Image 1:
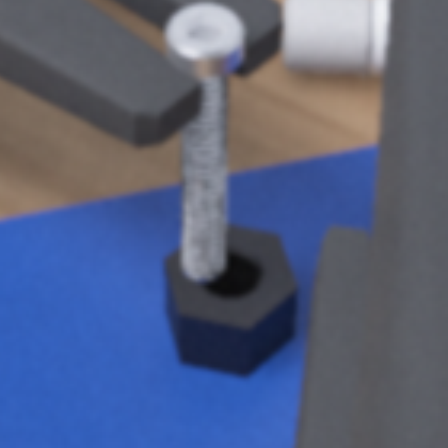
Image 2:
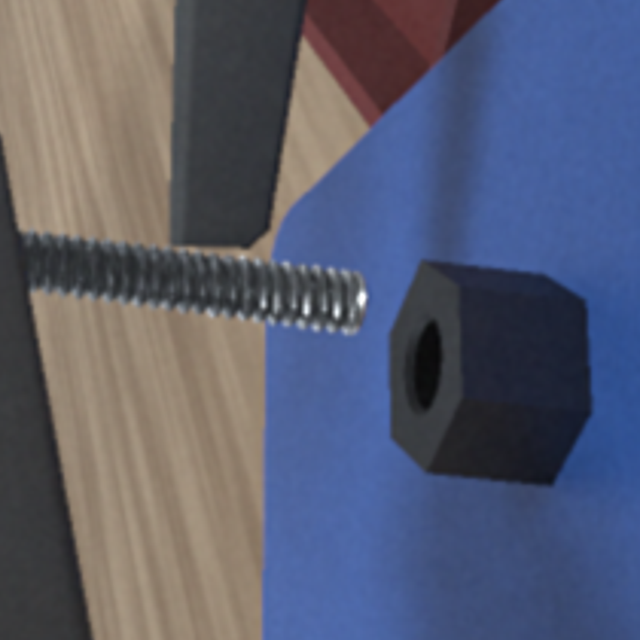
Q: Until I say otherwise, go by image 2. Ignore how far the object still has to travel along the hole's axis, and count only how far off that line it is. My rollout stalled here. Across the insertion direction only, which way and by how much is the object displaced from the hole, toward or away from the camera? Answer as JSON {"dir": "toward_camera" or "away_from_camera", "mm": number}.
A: {"dir": "toward_camera", "mm": 2.5}
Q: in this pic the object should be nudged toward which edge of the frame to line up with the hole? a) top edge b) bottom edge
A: b
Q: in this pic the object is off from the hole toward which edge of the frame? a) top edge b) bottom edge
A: a
